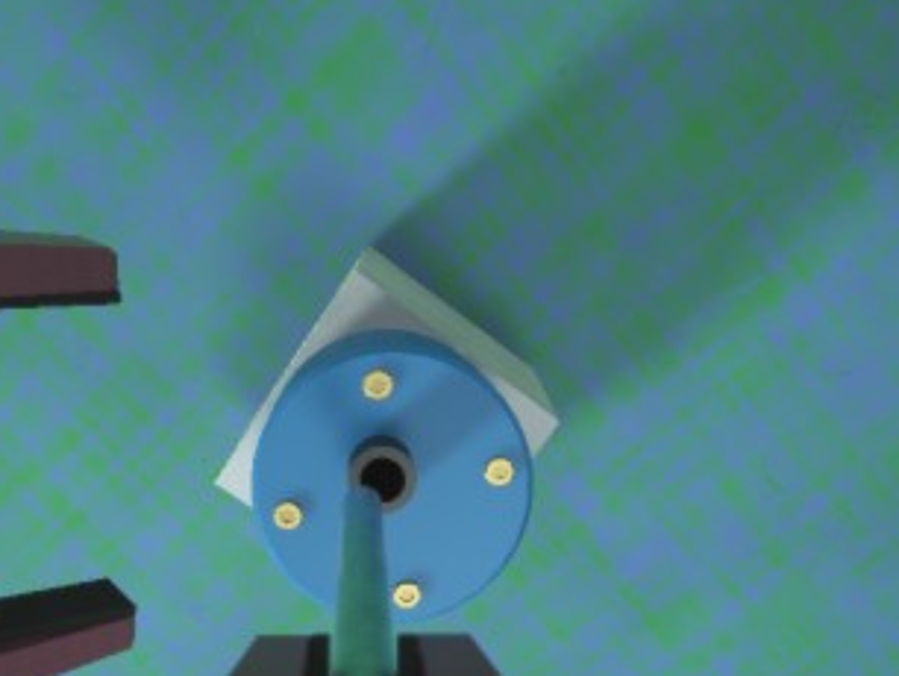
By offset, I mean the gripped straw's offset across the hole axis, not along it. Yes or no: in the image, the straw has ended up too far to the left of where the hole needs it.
Yes
